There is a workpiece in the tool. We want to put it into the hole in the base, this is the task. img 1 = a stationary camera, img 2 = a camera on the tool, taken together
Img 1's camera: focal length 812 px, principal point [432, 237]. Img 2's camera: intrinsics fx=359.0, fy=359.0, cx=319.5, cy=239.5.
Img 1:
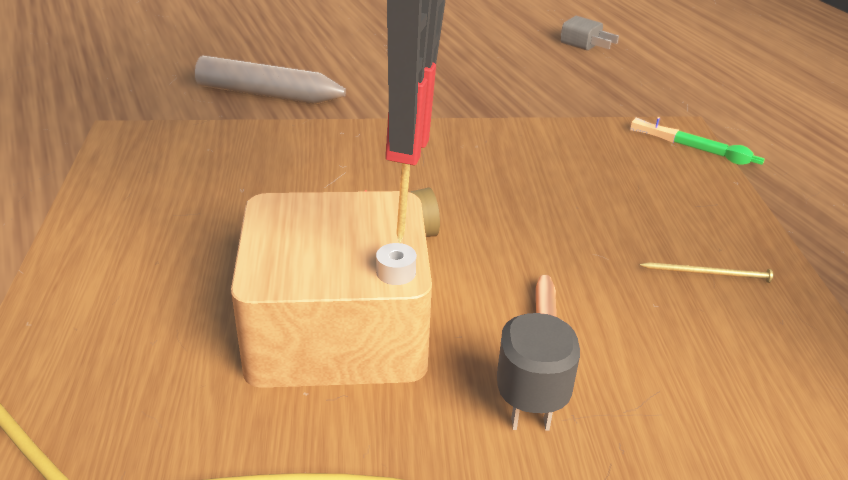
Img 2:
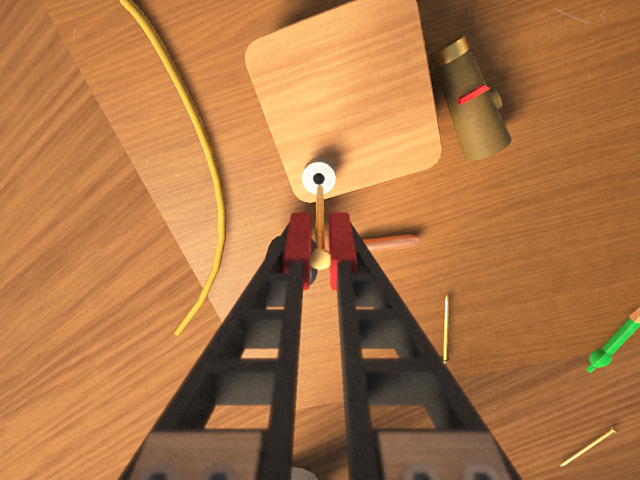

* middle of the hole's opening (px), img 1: [396, 255]
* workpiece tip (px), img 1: [399, 243]
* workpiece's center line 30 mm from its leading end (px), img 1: [405, 175]
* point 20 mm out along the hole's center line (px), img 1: [397, 212]
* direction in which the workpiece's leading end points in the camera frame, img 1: [-0.09, 0.82, 0.57]
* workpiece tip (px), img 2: [319, 184]
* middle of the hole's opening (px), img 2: [318, 178]
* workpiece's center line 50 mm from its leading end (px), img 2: [319, 239]
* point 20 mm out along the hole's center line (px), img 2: [316, 193]
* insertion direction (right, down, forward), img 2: [0.04, -0.46, 0.89]
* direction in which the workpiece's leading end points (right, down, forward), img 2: [0.00, -0.49, 0.87]
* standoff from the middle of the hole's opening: 5.4 mm
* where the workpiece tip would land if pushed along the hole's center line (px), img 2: [320, 180]
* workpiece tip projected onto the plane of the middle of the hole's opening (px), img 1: [399, 254]
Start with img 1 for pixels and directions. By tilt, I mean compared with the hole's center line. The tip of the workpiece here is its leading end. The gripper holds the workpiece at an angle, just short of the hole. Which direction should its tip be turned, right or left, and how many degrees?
Right, 3 degrees
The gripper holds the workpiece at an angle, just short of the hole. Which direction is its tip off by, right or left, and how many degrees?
Left, 3 degrees
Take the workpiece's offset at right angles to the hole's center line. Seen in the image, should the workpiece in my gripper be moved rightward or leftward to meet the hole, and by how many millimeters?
Leftward, 1.2 mm
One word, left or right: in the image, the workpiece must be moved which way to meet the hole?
left
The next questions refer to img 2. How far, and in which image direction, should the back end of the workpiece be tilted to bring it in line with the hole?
2° to the left
